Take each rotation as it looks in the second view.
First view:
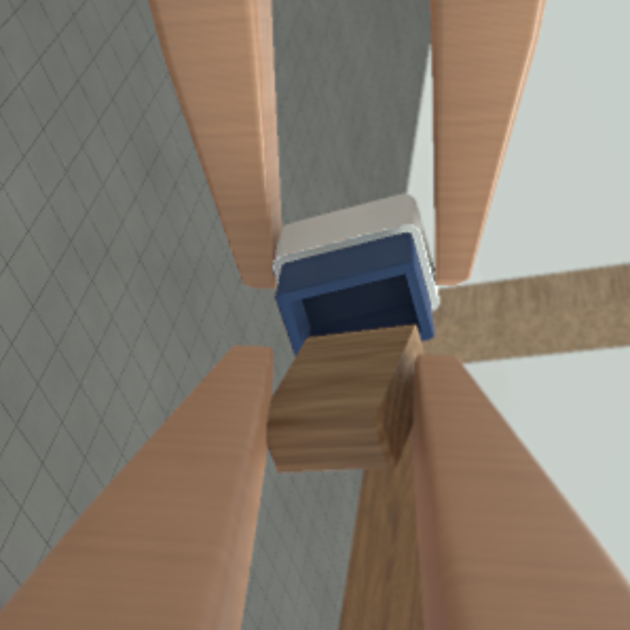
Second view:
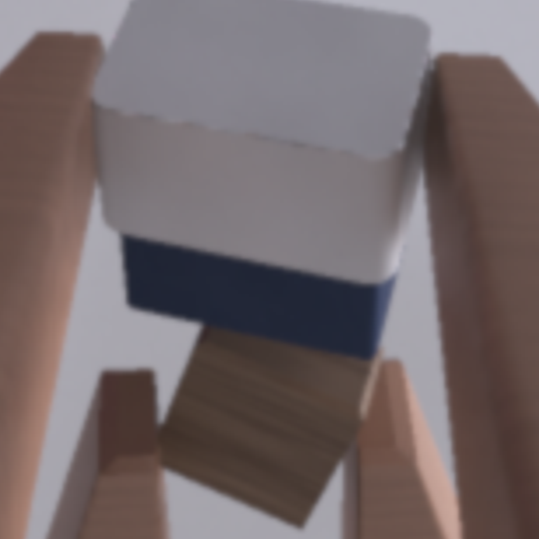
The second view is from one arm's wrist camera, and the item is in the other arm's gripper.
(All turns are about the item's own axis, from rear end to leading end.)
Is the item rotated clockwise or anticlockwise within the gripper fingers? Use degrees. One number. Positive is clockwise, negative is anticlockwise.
20

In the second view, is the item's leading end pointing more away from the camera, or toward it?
toward
